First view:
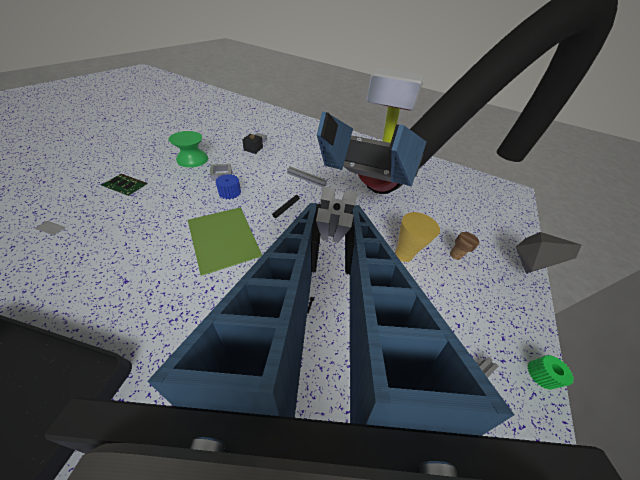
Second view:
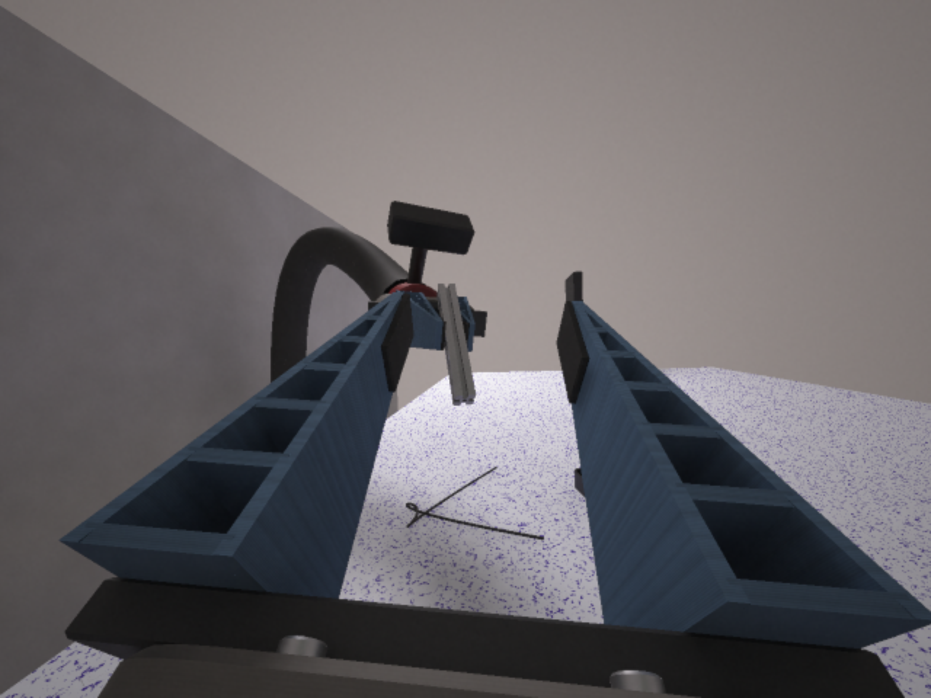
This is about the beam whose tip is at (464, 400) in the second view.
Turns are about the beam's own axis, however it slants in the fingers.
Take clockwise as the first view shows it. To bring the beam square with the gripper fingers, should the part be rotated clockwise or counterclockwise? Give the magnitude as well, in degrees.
7° counterclockwise
